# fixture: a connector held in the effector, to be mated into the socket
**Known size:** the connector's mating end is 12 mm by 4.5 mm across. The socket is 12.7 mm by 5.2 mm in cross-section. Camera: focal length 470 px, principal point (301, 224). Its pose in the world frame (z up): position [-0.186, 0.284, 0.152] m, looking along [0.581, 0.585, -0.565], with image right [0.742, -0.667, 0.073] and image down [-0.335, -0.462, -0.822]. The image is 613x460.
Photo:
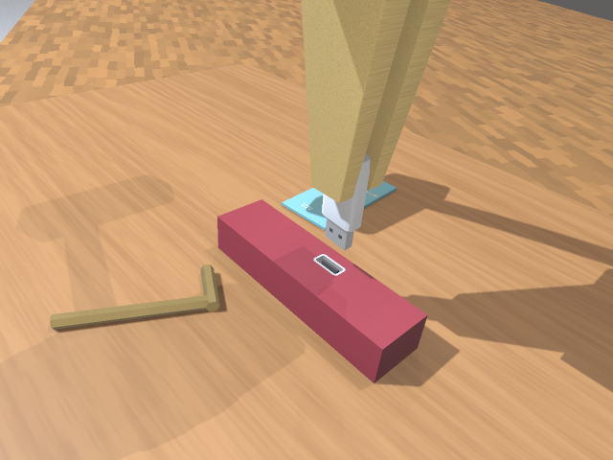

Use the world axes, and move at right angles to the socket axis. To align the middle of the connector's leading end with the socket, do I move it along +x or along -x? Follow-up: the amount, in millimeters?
-x, 0.1 mm
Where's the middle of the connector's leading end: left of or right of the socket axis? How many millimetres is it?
Right, 2.4 mm
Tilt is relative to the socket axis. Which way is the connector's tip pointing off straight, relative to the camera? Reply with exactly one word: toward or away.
away
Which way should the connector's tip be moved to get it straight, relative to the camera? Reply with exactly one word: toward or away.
toward
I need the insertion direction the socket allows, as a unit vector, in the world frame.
[0.00, 0.00, -1.00]
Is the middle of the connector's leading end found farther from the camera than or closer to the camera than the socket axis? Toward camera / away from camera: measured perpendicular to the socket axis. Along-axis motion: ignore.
Closer
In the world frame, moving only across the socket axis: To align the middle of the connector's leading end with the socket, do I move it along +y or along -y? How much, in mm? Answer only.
+y, 3.1 mm
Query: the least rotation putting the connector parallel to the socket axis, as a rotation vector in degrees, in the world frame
[-3, 5, 0]
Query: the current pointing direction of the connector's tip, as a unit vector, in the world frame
[0.09, 0.06, -0.99]
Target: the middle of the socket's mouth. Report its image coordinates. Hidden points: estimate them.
(329, 264)
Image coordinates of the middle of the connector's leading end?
(338, 241)
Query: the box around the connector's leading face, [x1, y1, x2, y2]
[324, 231, 352, 251]
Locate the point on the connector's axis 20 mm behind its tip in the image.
(342, 204)
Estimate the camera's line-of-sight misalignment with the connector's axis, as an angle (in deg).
48°
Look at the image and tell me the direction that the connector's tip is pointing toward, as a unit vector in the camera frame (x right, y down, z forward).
[-0.04, 0.76, 0.65]
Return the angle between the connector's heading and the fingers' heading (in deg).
6°
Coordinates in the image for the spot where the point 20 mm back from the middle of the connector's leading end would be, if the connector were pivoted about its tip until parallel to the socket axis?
(343, 201)
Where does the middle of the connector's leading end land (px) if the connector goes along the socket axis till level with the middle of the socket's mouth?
(334, 268)
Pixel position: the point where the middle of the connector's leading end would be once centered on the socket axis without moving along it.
(332, 237)
